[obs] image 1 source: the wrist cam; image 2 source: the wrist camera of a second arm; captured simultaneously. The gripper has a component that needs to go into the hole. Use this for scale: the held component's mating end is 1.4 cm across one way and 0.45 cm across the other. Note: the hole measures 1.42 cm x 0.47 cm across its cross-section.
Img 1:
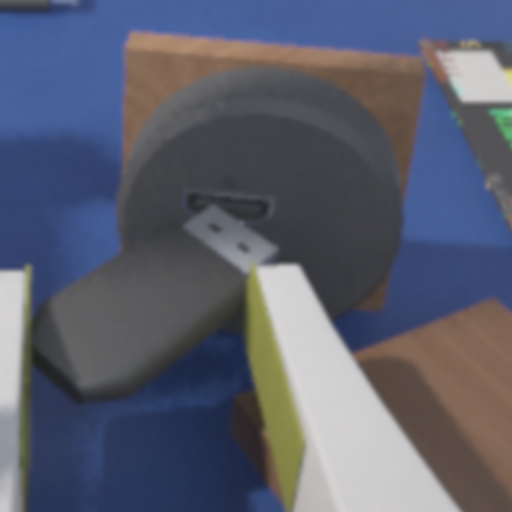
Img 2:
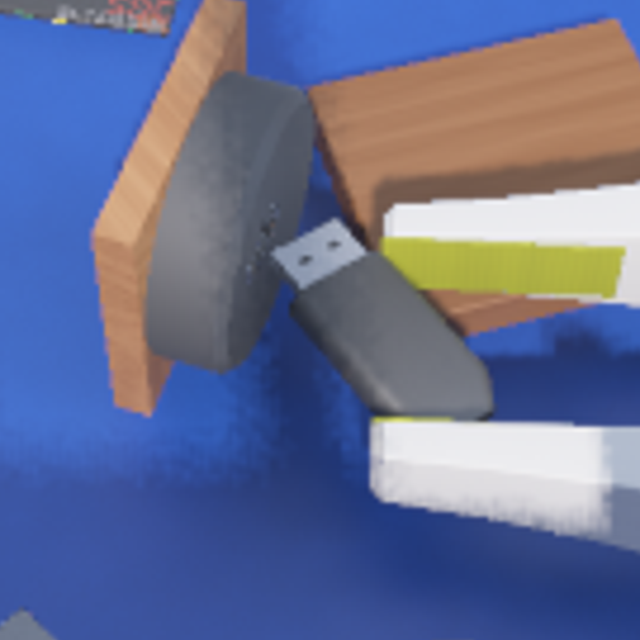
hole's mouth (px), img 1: (227, 207)
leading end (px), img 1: (243, 235)
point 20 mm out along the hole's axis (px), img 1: (214, 279)
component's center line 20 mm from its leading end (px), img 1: (160, 296)
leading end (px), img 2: (301, 242)
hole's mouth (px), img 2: (262, 245)
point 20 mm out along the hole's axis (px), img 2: (378, 277)
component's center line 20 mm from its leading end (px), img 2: (376, 328)
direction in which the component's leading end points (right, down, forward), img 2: [-0.59, -0.69, 0.41]
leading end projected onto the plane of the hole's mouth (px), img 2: (268, 233)
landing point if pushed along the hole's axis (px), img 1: (246, 216)
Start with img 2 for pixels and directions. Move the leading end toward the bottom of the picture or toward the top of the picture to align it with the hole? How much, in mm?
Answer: 2 mm down
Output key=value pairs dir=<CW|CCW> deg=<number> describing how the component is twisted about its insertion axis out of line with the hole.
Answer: dir=CW deg=8
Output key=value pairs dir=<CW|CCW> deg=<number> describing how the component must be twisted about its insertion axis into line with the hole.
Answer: dir=CCW deg=8
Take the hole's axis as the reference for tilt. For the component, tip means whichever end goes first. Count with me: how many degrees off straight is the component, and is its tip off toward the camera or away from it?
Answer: 17 degrees, away from the camera.
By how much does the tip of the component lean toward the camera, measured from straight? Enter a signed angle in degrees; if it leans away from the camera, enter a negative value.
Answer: -17°
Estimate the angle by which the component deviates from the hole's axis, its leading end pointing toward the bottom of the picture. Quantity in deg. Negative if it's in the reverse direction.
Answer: -31
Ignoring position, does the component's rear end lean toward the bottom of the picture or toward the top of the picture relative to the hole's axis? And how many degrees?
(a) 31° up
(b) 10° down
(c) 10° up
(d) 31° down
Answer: d
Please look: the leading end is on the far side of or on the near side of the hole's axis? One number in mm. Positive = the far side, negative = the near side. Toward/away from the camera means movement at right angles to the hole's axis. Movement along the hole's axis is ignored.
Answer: 3
